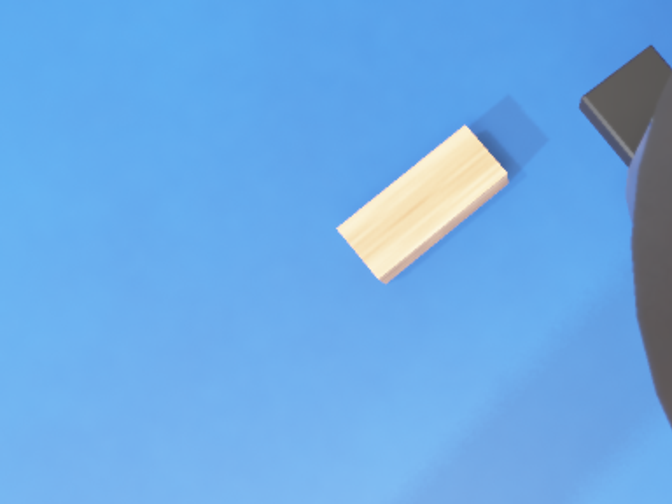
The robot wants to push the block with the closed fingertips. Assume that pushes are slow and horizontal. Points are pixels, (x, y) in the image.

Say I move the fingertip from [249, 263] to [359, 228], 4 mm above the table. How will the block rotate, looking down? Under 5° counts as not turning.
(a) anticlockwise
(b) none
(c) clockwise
b
